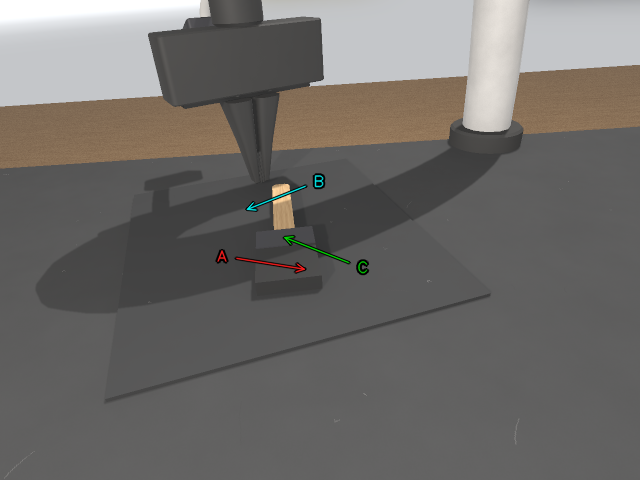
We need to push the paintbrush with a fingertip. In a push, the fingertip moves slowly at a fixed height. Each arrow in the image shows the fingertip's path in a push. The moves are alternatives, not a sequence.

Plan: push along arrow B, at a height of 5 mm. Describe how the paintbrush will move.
It slides, and turns counterclockwise by about 30° (seen from above).

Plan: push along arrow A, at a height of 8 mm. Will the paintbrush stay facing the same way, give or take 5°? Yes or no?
No
